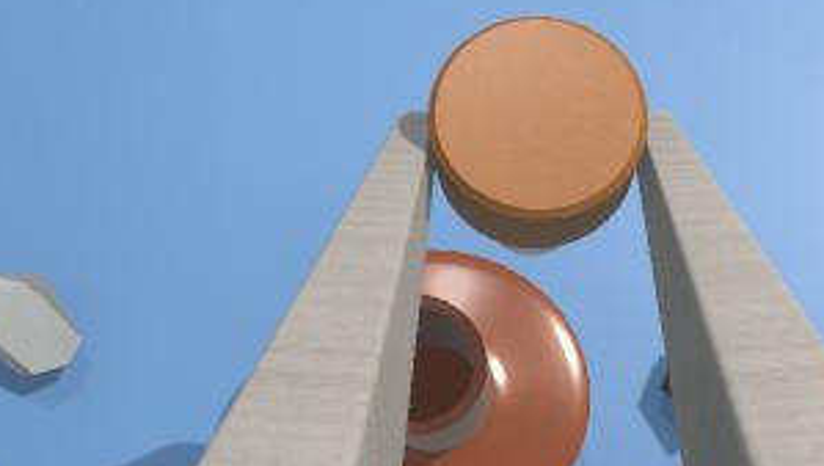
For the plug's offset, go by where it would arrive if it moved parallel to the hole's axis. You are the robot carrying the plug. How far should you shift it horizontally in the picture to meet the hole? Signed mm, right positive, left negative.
-19 mm
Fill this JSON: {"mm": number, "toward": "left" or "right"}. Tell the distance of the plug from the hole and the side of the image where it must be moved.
{"mm": 19, "toward": "left"}
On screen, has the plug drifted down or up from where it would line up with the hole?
Up
